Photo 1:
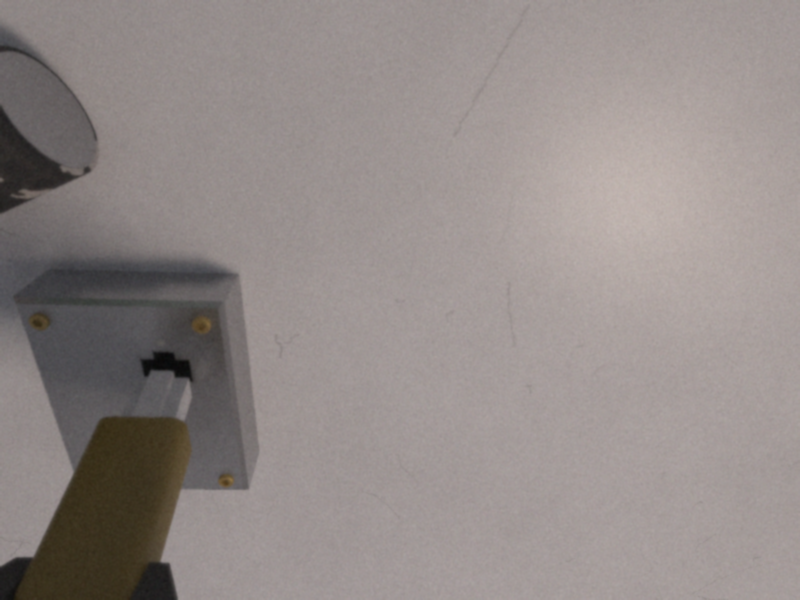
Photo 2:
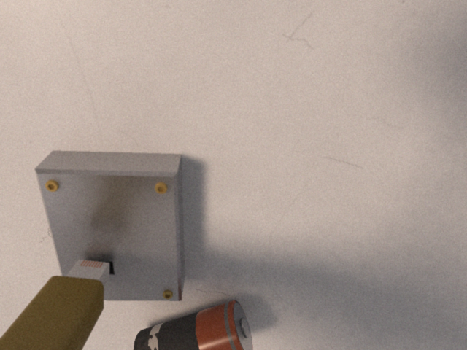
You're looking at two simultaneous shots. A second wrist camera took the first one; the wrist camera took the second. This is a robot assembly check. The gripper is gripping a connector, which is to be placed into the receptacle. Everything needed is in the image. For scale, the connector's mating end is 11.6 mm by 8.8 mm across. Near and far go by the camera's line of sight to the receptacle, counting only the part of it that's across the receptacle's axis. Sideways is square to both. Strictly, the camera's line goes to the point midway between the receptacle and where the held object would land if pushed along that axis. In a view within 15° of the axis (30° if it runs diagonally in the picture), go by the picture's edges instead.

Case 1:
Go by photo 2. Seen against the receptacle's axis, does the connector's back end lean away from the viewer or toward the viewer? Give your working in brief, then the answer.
If it were straight, the connector would be seen about 46° from end-on
It's seen about 40° from end-on
Its back end leans 46 - 40 = 6° toward the viewer, so its tip points away from the viewer
Answer: Toward
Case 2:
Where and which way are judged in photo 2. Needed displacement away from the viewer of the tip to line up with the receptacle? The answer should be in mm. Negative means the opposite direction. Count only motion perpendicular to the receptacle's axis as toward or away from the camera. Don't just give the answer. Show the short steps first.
Photo 2: tip at (94, 268), receptacle at (98, 267)
Photo 1: tip at (165, 386), receptacle at (167, 370)
Let g be the gap along the axis, d the offset away from photo 2's camera, and s the offset to the right in photo 2
s ≈ -1.4 mm
In photo 2 it looks 0.5 mm out along the axis: 0.71 g + 0.7 d = 0.5
In photo 1 it looks 3.5 mm out along the axis: 0.66 g - 0.75 d + 0.1 s = 3.5
Solving: g = 2.9 mm, d = -2.3 mm
Answer: 2.3
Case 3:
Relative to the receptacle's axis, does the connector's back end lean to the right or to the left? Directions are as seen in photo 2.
Left
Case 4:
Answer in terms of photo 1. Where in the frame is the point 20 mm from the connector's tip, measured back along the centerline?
(140, 454)
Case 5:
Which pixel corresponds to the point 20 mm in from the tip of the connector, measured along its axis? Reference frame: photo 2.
(71, 302)
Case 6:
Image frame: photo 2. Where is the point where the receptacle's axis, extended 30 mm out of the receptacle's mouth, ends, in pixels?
(70, 333)
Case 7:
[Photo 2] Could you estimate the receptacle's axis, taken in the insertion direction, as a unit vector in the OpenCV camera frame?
[-0.03, -0.47, 0.88]
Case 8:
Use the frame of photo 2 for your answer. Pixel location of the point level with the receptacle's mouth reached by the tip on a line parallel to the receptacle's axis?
(96, 262)
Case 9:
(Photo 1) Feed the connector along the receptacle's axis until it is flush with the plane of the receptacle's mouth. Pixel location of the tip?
(170, 379)
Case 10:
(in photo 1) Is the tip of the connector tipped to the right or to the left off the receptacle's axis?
Left
